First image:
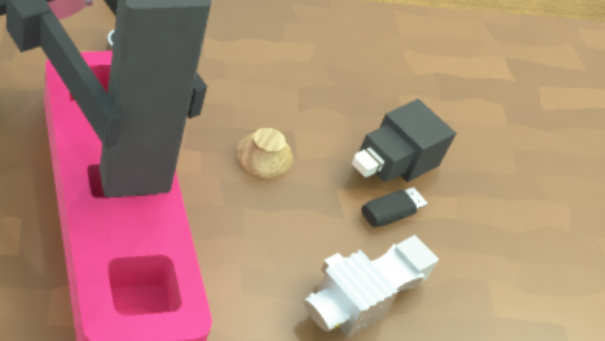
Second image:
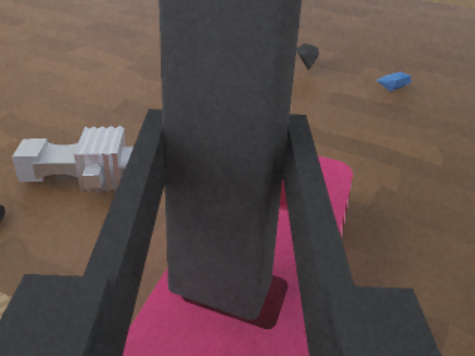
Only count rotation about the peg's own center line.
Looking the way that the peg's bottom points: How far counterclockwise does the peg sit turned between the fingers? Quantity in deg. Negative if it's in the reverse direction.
-20
